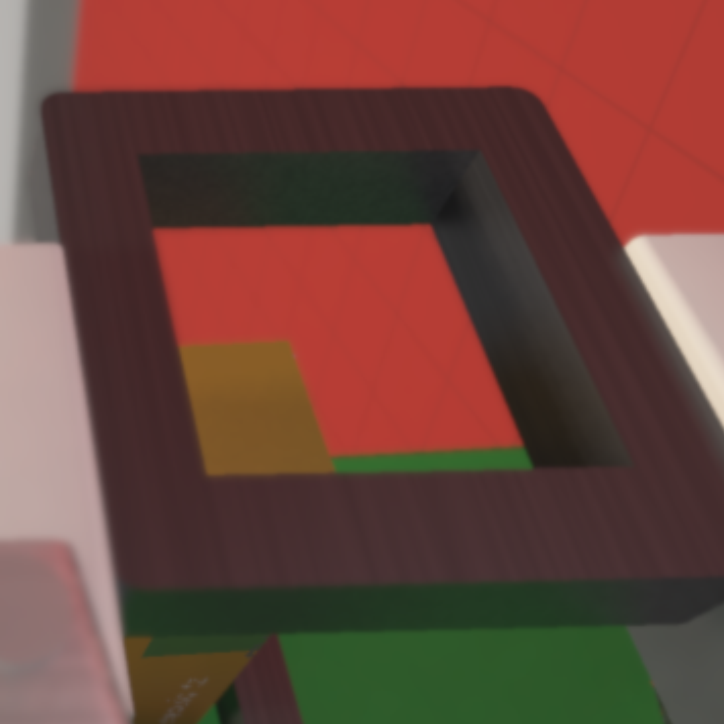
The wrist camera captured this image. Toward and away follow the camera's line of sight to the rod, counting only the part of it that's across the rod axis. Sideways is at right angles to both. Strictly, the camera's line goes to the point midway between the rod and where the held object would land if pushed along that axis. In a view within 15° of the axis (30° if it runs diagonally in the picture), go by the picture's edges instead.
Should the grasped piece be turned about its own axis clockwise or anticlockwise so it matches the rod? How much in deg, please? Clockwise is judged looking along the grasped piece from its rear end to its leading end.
2° anticlockwise
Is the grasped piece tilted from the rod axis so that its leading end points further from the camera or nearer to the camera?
Further
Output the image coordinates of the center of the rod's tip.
(214, 435)
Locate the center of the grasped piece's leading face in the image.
(315, 363)
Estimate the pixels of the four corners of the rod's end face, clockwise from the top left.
(88, 350), (288, 340), (356, 531), (128, 544)
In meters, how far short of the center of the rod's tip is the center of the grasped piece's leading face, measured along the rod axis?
0.0092 m
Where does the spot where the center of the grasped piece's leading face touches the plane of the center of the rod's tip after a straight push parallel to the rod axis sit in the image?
(271, 439)
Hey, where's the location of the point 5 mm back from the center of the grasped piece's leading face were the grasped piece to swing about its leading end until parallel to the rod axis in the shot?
(343, 315)
